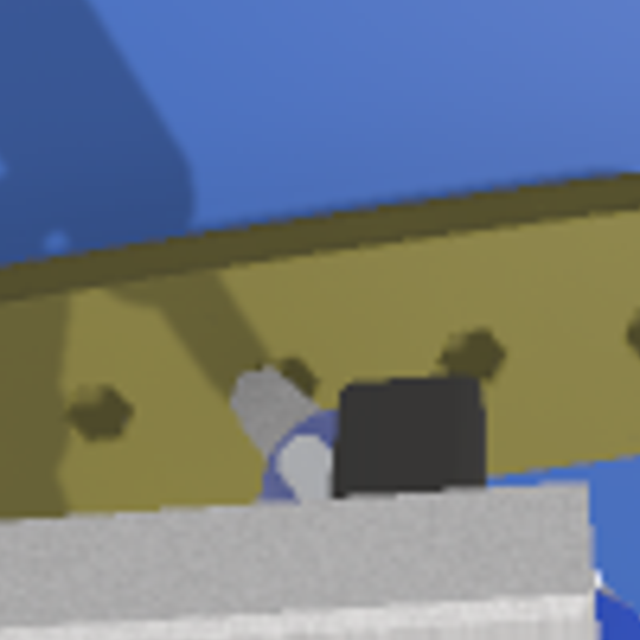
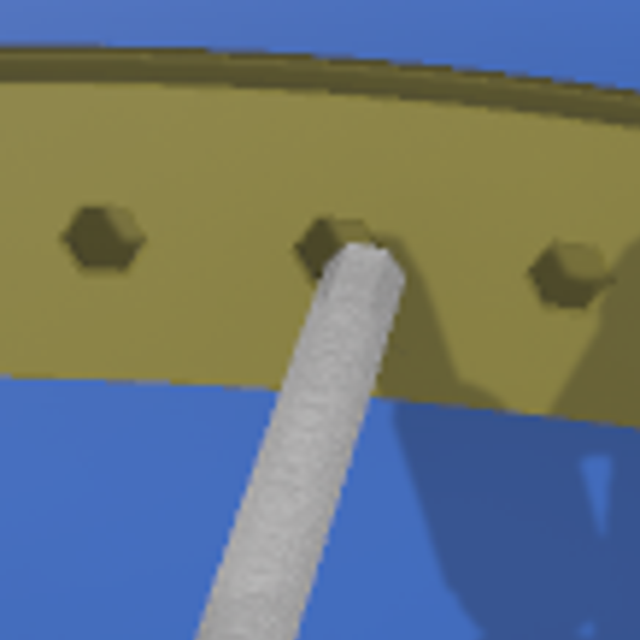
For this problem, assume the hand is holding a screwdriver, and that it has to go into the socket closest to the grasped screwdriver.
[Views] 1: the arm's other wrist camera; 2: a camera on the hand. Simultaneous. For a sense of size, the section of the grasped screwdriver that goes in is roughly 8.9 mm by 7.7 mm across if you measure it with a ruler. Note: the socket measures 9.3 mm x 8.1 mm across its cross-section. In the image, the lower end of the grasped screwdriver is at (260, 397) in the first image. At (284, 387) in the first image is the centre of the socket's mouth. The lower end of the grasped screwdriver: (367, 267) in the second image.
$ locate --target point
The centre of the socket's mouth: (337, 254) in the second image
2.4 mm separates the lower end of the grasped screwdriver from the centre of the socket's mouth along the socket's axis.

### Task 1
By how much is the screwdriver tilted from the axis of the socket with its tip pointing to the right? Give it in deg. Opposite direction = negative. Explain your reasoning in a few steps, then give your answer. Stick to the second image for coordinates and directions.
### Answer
Tip at (367, 267)
50 mm back along its center line: (252, 616)
If it were straight, that would be at (362, 513)
The difference has a component of 107.3 px to the left
At about 11.03 px/mm, that's 107.3 / 11.03 = 9.7 mm
Its back end leans asin(9.7 / 50) = 11° that way, so its tip points to the right
So: 11

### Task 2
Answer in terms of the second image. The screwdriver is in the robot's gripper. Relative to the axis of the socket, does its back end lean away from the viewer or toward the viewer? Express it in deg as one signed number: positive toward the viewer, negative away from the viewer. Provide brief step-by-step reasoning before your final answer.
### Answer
If it were straight, the screwdriver would be seen about 26° from end-on
It's seen about 44° from end-on
Its back end leans 44 - 26 = 18° away from the viewer, so its tip points toward the viewer
So: -18

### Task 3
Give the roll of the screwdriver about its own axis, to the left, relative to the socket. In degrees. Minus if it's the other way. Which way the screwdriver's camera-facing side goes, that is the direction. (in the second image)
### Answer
0

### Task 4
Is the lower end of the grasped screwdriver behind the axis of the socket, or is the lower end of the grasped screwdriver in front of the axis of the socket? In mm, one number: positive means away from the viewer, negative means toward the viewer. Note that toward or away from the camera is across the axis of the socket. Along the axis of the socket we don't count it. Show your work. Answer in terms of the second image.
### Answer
The second image: tip at (367, 267), socket at (337, 254)
The first image: tip at (260, 397), socket at (284, 387)
Let g be the gap along the axis, d the offset away from the second image's camera, and s the offset to the right in the second image
s ≈ 3.3 mm
In the second image it looks 1.2 mm out along the axis: 0.43 g + 0.9 d - 0.02 s = 1.2
In the first image it looks 1.3 mm out along the axis: 0.47 g - 0.87 d + 0.13 s = 1.3
Solving: g = 2.4 mm, d = 0.3 mm
So: 0.3

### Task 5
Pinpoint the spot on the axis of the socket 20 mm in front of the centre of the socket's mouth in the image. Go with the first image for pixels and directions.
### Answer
(287, 460)

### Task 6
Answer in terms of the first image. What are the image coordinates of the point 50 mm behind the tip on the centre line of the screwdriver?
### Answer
(326, 470)

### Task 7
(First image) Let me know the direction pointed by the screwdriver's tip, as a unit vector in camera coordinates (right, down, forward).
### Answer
[-0.28, -0.22, 0.93]

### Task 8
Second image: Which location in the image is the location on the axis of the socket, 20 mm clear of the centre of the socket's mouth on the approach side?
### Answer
(333, 335)

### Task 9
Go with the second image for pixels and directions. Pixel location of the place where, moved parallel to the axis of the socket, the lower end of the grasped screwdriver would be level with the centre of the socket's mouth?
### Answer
(367, 258)

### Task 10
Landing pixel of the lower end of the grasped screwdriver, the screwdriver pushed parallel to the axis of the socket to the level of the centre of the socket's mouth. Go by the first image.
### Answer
(260, 389)
